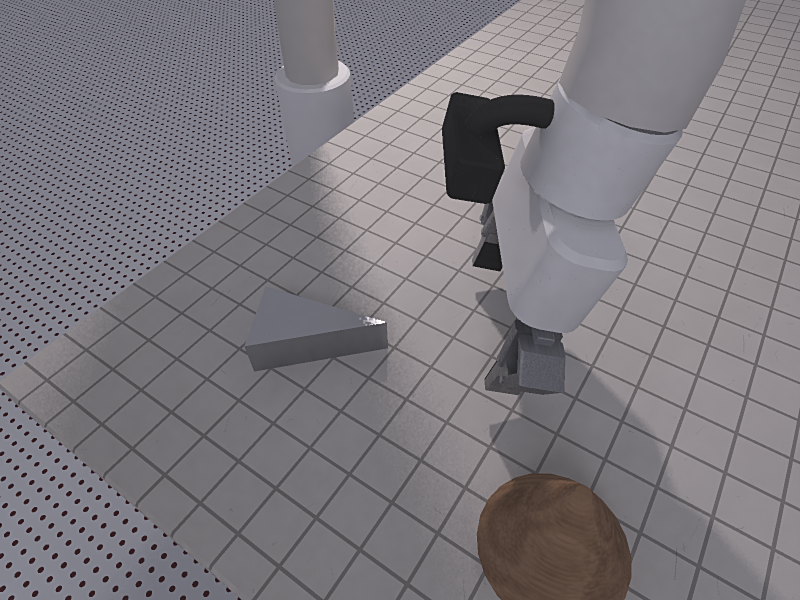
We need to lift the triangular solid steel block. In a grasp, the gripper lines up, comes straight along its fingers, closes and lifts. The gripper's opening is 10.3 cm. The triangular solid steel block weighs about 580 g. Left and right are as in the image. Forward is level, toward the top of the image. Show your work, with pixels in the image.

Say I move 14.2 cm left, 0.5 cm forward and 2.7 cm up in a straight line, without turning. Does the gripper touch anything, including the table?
Path of the gripper's tip: (492, 320) to (287, 291)
Height above the table: 1.8 cm to 4.5 cm
Nothing is in the way.
Answer: No
